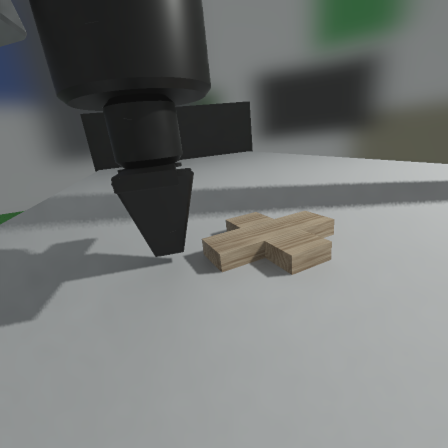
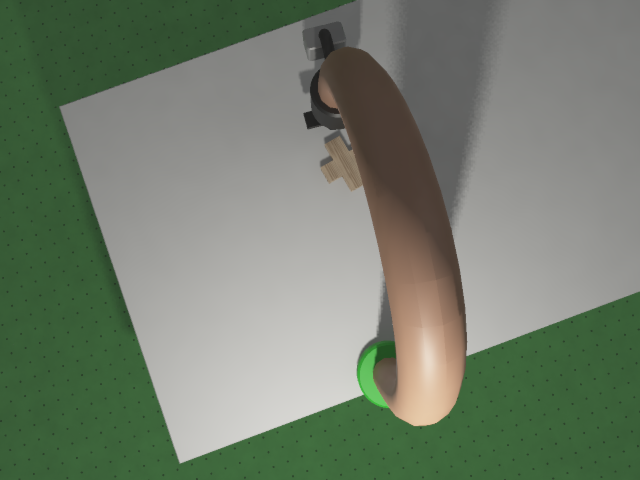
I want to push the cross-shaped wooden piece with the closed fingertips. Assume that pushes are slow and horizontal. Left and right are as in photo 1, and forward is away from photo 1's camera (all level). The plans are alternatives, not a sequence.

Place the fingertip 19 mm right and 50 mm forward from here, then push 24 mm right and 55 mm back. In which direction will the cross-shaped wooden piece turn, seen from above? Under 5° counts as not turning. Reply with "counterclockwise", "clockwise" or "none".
counterclockwise

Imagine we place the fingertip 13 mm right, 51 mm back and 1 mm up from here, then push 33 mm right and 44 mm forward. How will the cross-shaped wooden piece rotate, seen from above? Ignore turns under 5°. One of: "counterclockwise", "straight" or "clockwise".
clockwise

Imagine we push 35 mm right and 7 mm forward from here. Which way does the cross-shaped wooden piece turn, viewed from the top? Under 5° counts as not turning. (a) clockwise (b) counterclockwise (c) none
c

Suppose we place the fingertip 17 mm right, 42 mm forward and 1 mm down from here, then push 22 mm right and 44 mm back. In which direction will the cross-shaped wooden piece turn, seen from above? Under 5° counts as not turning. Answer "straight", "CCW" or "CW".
CCW

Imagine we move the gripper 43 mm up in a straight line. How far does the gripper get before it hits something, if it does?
All the way

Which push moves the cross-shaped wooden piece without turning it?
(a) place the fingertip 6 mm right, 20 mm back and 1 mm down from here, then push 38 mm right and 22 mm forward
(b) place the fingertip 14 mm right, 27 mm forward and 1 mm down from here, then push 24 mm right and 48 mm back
(a)
